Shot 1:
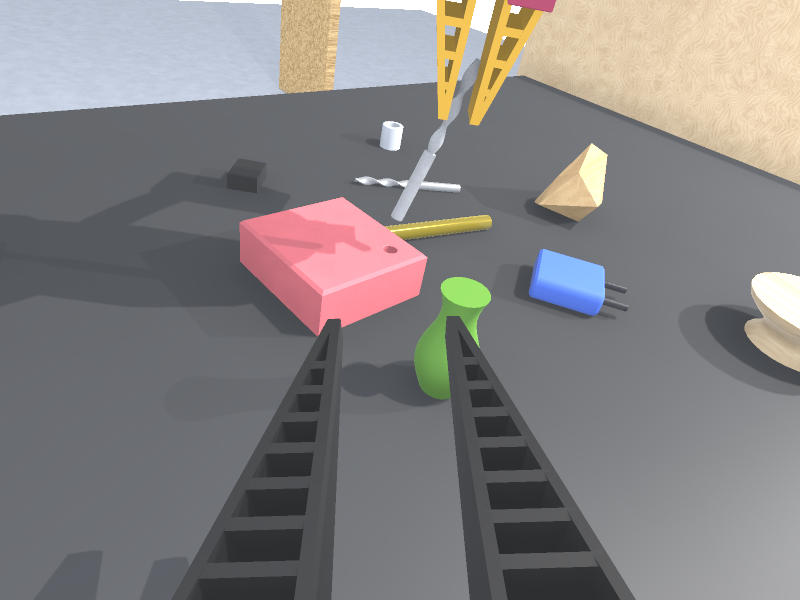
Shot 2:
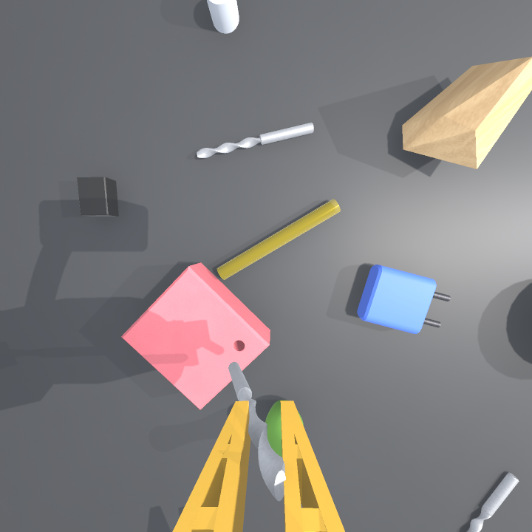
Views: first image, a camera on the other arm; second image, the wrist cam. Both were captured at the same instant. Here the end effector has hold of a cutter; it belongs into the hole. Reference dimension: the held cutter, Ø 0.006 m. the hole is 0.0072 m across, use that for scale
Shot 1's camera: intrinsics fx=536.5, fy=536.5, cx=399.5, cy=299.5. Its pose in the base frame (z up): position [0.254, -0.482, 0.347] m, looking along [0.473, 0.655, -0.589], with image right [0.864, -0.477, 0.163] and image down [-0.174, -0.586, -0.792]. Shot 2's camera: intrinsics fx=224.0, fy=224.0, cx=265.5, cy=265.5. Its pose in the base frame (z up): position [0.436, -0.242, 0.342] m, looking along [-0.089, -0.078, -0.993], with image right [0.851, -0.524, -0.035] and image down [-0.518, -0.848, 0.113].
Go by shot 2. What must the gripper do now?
Tilt the cutter's rear end 13° left and 18° away from the camera, pivoting on its leading end. Shift the cutter 1 mm left and 3 mm toward the camera. Then slide it straight in.
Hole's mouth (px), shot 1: (390, 249)
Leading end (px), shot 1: (396, 218)
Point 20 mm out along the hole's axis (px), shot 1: (396, 214)
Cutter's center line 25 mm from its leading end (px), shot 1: (420, 172)
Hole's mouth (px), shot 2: (238, 346)
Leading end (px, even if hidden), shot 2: (233, 367)
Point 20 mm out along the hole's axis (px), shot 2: (233, 363)
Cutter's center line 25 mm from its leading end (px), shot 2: (241, 385)
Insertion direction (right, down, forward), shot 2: [0.03, -0.11, 0.99]
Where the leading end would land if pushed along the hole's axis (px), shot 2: (239, 350)
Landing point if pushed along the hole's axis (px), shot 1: (390, 252)
